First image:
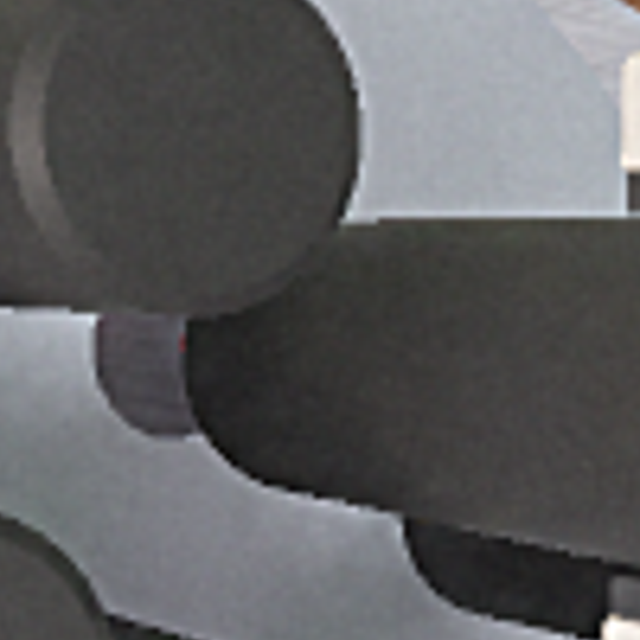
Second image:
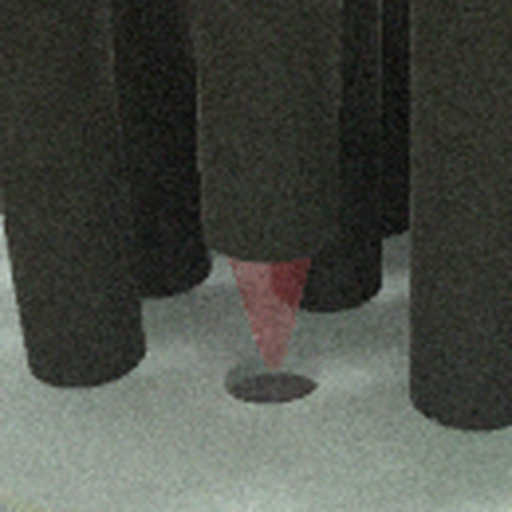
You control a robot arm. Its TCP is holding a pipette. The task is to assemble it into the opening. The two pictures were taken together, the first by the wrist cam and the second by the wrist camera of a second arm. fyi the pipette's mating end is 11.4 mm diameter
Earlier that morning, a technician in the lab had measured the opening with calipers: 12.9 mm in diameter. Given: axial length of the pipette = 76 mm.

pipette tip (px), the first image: [195, 344]
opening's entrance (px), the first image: [184, 346]
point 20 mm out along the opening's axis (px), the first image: [315, 356]
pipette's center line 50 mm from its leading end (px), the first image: [562, 381]
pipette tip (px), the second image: [273, 366]
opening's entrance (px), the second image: [272, 379]
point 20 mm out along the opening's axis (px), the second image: [264, 241]
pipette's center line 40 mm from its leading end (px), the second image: [268, 71]
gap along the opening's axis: 2 mm
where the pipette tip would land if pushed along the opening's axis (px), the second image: [273, 379]
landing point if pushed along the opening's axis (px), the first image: [182, 343]
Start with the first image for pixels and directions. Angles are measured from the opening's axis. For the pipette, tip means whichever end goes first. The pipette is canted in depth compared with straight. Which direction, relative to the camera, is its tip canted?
Away from the camera
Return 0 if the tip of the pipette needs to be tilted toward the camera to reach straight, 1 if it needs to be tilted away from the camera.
0
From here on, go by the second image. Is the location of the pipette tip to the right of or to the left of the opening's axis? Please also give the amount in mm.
0 mm
